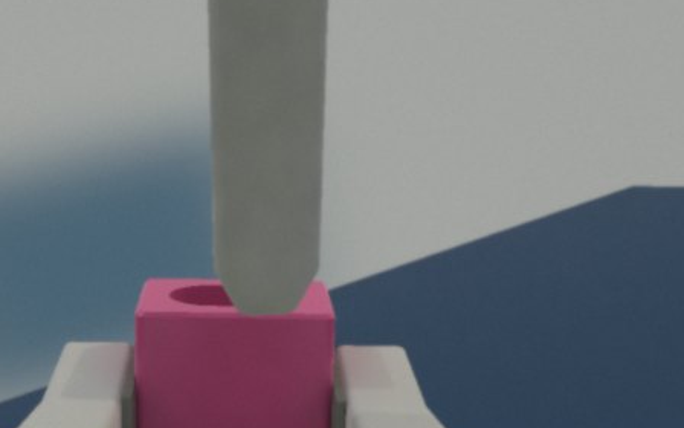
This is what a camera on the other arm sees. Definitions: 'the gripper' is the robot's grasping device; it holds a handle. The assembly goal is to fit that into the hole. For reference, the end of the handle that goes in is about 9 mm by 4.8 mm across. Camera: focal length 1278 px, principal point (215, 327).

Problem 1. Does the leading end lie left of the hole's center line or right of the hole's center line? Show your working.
Leading end at (266, 305), hole at (235, 295)
Gap along the axis ≈ 2.7 mm
Pushed straight in, it lands at (265, 335)
Its miss has a component of 31.3 px right
Scale that way ≈ 10.78 px/mm
Offset = 31.3 / 10.78 = 2.9 mm
Answer: right
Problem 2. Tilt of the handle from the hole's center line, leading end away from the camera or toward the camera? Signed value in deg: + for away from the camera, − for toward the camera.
19
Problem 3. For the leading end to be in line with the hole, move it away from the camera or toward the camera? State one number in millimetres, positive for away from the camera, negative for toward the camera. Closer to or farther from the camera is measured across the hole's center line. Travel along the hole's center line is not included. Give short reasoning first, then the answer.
Leading end at (266, 305), hole at (235, 295)
Gap along the axis ≈ 2.7 mm
Pushed straight in, it lands at (265, 335)
Its miss has a component of 39.6 px toward the camera
Scale that way ≈ 2.7 px/mm
Offset = 39.6 / 2.7 = 14.7 mm
Answer: 14.7
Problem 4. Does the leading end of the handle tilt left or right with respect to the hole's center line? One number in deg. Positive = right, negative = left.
1
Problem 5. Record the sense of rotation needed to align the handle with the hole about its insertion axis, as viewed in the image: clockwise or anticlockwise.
clockwise
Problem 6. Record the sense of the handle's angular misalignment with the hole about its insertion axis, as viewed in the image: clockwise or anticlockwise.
anticlockwise
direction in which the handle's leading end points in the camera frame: [0.02, 0.83, 0.56]
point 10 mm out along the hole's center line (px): (236, 194)
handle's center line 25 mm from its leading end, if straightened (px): (272, 8)
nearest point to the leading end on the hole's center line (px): (235, 268)
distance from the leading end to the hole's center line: 15.0 mm
